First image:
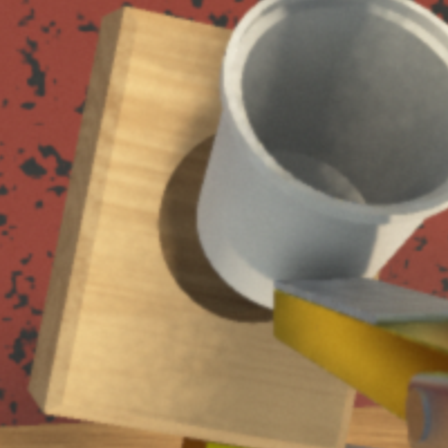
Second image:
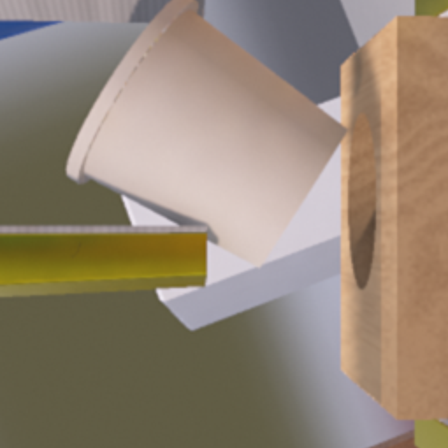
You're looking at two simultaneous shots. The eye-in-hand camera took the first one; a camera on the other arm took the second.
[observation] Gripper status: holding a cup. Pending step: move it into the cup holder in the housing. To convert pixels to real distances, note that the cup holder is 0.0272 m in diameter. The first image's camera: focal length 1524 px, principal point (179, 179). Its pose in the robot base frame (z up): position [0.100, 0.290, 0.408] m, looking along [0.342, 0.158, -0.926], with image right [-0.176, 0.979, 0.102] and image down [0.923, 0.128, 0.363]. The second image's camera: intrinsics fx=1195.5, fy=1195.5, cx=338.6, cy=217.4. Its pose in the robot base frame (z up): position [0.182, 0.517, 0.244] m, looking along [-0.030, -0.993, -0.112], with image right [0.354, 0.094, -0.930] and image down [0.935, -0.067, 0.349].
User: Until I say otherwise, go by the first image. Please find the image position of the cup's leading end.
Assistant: (289, 228)

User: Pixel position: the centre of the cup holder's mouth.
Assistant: (255, 223)

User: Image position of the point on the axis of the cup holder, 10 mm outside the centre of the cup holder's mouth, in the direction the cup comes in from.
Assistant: (275, 228)

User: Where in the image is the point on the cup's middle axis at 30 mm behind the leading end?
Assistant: (358, 98)

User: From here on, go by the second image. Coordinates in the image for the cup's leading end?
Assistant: (303, 198)

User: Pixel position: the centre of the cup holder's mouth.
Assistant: (361, 201)

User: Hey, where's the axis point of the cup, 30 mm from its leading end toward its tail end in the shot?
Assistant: (135, 90)

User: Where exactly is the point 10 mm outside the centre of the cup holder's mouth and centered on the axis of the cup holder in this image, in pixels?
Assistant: (296, 201)

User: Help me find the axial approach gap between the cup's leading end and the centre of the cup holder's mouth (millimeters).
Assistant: 9.1 mm

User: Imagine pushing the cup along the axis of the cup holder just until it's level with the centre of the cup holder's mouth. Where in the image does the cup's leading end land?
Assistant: (363, 198)

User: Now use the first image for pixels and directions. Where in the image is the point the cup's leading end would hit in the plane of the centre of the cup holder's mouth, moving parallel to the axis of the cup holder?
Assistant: (270, 224)

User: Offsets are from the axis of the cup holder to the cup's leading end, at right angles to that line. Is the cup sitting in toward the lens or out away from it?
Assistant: out

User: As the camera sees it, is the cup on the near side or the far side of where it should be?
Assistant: the far side
